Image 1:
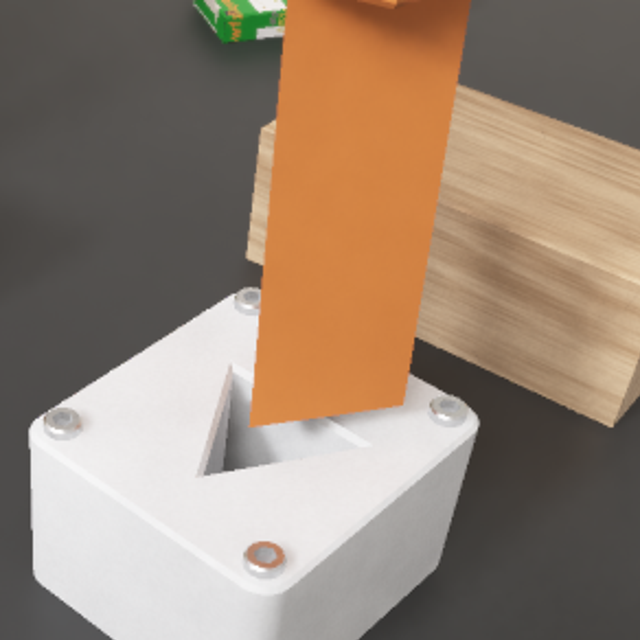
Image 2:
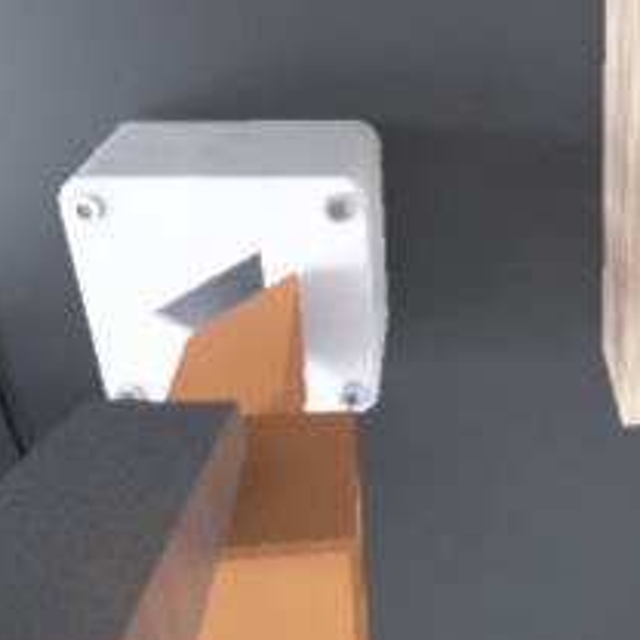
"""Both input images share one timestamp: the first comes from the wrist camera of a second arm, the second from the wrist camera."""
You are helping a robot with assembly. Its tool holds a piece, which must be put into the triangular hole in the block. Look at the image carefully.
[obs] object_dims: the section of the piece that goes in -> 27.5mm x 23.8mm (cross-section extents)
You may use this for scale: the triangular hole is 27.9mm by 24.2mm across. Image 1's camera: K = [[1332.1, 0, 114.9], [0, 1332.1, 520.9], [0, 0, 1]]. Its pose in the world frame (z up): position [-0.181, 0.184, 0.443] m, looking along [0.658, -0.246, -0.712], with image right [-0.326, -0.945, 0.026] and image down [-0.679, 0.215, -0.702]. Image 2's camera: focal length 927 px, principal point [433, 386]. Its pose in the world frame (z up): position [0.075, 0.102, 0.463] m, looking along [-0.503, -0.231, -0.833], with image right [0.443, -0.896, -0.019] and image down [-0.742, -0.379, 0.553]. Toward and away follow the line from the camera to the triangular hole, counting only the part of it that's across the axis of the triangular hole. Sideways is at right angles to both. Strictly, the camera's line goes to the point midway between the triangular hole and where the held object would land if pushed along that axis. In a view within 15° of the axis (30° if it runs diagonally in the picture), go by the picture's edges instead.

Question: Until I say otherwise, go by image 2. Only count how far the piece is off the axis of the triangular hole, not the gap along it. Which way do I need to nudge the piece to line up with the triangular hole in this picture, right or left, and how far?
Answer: Left, 8 mm
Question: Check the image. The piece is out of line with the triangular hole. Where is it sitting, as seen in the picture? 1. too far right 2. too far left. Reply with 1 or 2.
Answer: 1
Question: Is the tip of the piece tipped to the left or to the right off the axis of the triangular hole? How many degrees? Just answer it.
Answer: left, 3 degrees
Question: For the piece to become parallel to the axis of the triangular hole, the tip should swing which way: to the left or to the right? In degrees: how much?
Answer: right, 3 degrees
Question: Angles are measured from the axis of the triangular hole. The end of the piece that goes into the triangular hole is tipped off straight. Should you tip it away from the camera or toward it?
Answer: toward
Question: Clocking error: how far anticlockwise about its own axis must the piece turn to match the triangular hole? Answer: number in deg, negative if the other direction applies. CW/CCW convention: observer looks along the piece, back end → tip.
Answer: 0
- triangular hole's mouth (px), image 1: [266, 426]
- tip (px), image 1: [308, 392]
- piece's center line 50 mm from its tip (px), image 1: [343, 97]
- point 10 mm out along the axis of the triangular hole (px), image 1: [272, 380]
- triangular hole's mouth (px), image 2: [230, 313]
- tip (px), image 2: [264, 333]
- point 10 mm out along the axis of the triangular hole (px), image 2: [220, 338]
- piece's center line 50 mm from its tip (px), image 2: [241, 459]
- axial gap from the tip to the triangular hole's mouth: 4 mm
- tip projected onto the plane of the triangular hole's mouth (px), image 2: [267, 323]
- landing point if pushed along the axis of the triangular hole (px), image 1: [305, 412]
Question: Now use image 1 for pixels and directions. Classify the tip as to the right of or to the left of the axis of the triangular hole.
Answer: right
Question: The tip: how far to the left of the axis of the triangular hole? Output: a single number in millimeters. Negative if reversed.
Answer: -6
